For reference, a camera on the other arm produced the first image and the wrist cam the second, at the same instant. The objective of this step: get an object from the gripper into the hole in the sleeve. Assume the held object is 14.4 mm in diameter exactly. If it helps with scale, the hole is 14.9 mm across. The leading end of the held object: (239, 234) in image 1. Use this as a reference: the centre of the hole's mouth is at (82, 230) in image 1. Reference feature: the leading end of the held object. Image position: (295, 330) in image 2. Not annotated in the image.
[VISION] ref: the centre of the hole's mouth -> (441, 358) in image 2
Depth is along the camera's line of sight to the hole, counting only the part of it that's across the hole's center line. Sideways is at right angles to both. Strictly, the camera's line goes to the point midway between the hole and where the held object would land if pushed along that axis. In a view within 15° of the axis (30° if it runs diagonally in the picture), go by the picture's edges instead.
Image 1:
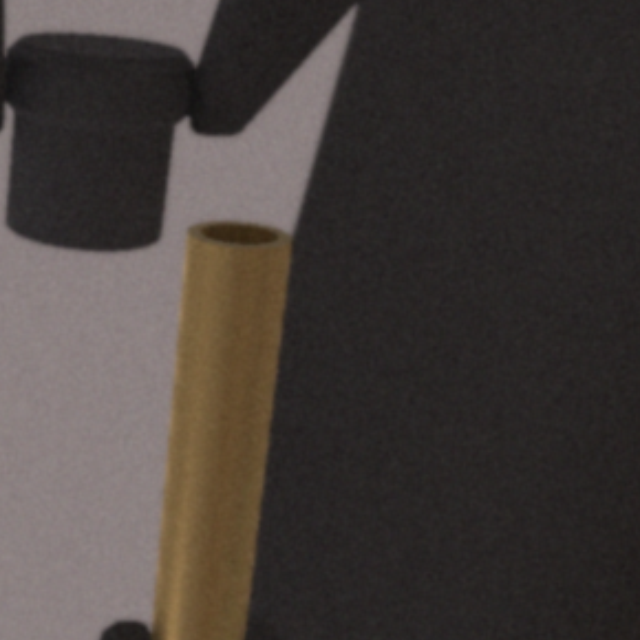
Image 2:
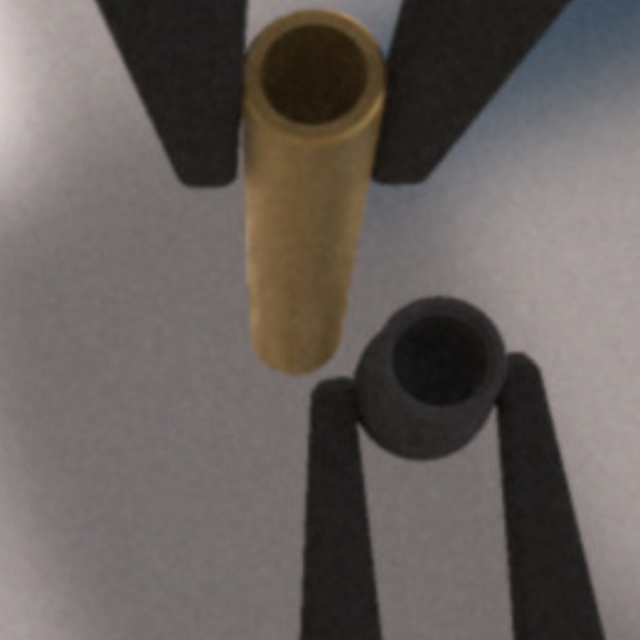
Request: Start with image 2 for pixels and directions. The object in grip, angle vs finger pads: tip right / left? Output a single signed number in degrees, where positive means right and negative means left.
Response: +2

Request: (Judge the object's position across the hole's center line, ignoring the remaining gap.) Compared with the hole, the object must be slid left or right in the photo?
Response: Right

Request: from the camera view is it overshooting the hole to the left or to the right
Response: to the left

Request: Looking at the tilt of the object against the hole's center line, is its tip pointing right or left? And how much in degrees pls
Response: Right, 2°

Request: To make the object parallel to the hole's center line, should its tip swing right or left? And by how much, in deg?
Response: Left, 2°

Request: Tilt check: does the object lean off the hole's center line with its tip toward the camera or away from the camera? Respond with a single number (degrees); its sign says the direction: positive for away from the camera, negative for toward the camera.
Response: +1
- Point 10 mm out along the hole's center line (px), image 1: (75, 302)
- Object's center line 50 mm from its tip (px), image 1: (205, 555)
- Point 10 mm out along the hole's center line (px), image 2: (451, 341)
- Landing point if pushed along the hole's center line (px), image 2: (295, 332)
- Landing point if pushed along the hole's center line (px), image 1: (240, 228)
